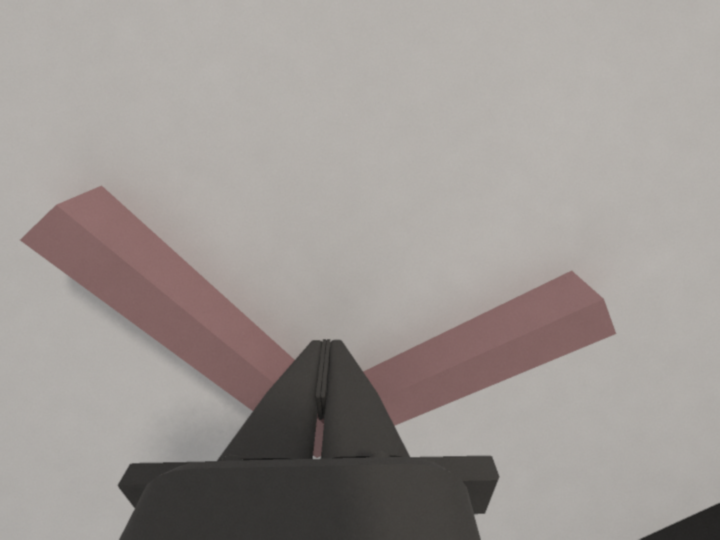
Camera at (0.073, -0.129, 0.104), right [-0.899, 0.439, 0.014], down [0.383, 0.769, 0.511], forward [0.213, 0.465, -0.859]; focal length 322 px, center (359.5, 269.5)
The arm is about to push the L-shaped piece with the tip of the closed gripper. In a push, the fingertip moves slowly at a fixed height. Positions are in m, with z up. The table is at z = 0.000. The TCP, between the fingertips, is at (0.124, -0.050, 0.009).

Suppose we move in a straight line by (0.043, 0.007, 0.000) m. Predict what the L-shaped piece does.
It slides along with almost no turn.
